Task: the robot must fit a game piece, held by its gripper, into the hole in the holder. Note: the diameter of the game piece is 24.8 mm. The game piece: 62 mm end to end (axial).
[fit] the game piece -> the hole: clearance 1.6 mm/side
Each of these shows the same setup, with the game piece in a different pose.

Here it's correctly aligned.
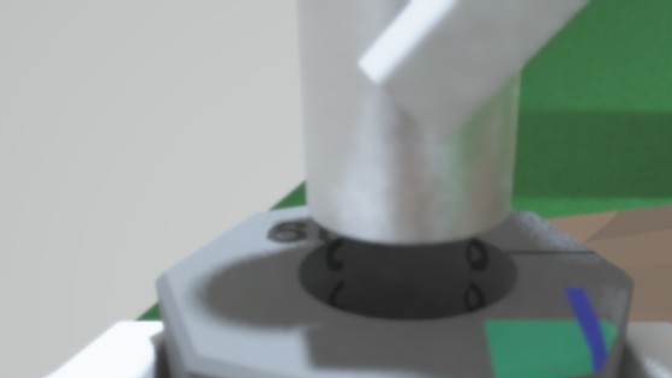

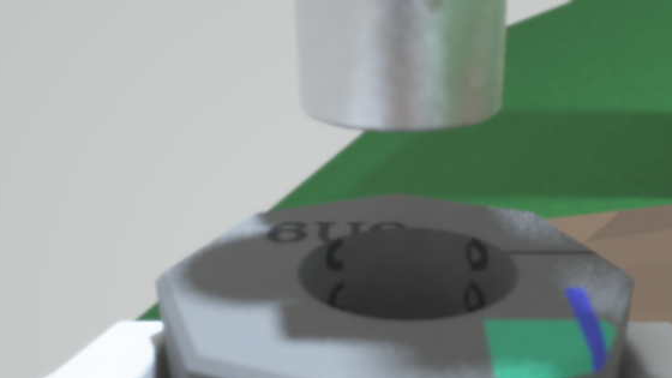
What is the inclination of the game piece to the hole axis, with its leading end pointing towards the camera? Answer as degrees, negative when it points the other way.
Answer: 0

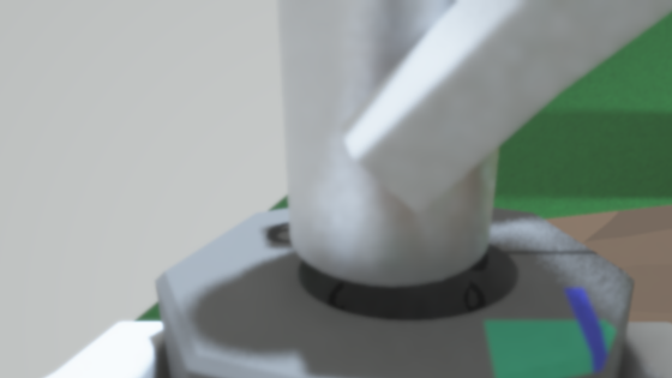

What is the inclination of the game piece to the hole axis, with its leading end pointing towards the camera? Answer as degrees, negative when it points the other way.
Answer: -7

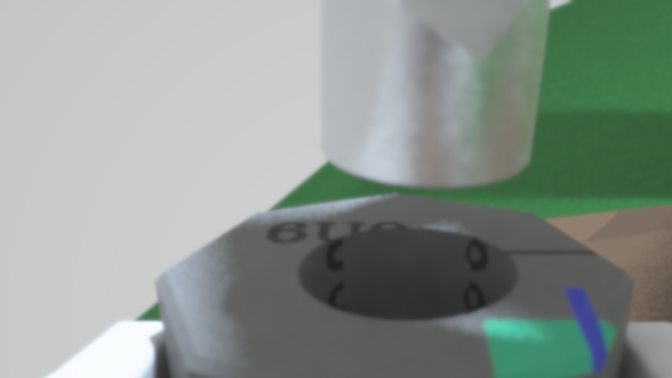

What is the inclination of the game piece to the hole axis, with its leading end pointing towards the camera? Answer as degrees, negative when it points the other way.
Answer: -2

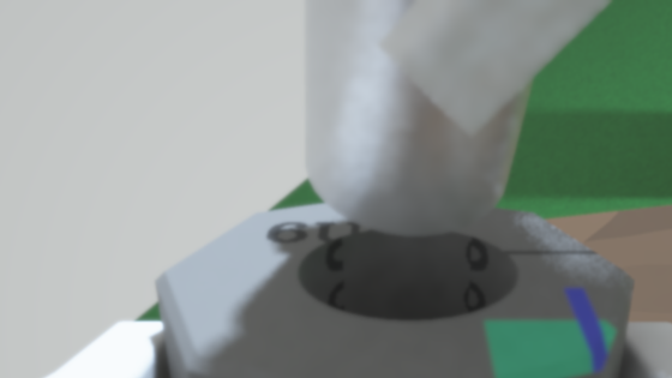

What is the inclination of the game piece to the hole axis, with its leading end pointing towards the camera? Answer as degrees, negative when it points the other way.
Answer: -24

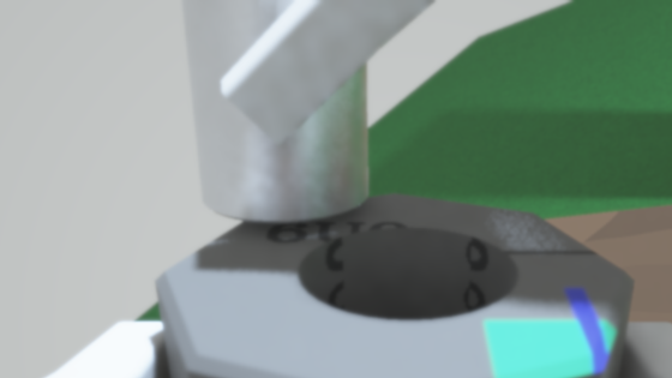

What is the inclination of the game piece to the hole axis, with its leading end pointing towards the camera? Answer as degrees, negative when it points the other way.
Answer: 2

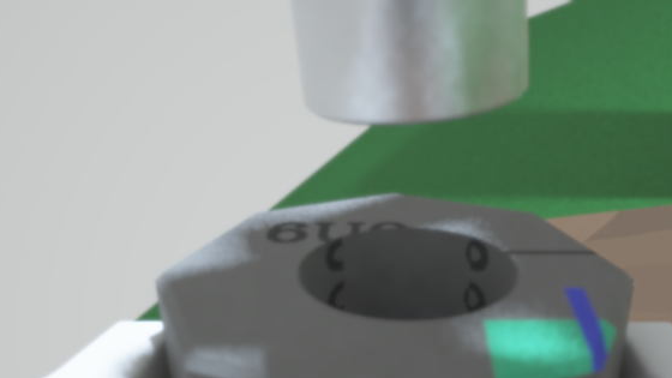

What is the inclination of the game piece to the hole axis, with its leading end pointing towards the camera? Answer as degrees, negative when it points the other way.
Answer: -1

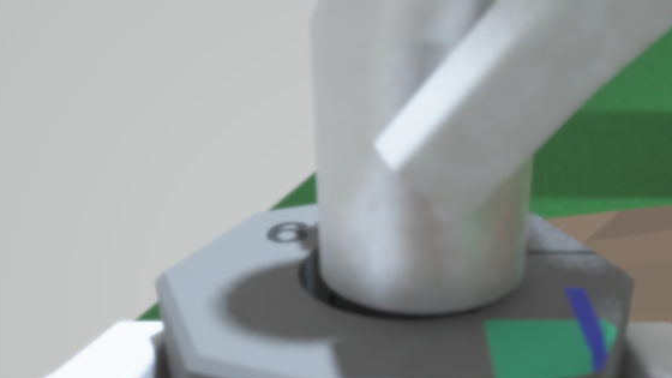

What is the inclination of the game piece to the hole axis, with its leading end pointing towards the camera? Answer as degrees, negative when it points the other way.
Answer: 0
